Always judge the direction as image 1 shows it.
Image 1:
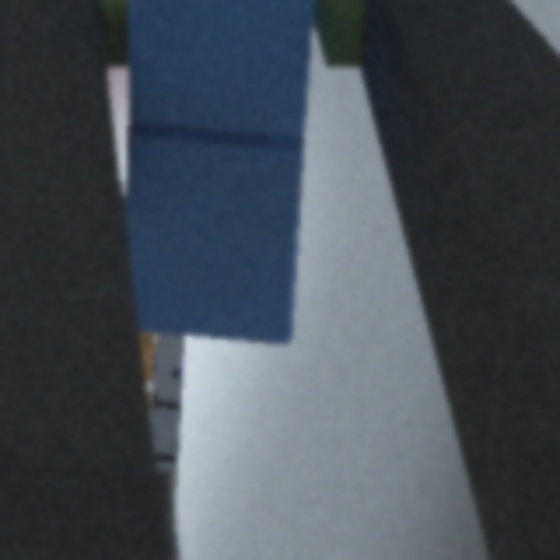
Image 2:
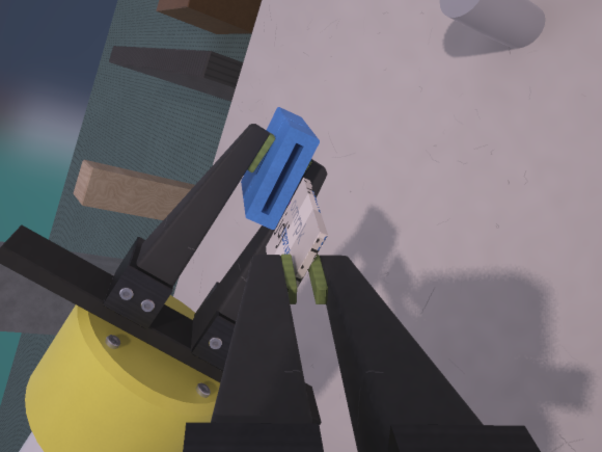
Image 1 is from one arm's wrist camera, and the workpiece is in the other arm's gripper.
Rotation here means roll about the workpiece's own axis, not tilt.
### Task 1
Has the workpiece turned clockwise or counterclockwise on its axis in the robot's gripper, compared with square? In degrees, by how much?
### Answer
Counterclockwise, 25 deg

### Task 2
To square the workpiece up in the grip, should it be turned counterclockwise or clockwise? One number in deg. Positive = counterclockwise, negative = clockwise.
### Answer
-25

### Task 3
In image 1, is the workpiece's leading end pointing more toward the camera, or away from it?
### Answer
Toward
